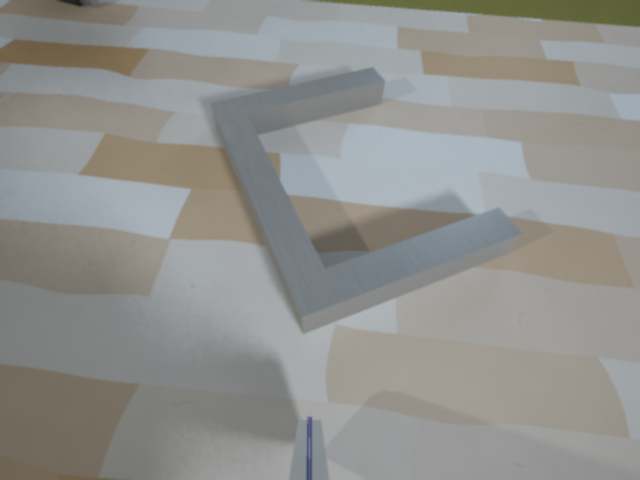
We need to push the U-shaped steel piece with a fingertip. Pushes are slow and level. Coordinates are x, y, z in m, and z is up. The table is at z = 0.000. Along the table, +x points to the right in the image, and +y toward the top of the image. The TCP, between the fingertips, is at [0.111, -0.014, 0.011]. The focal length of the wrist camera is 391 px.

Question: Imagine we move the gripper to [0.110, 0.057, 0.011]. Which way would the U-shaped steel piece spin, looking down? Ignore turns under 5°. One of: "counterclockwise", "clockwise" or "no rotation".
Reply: no rotation

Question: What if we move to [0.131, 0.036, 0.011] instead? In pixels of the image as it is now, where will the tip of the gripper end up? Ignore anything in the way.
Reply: [365, 293]

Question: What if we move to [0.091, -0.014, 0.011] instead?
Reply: [244, 438]
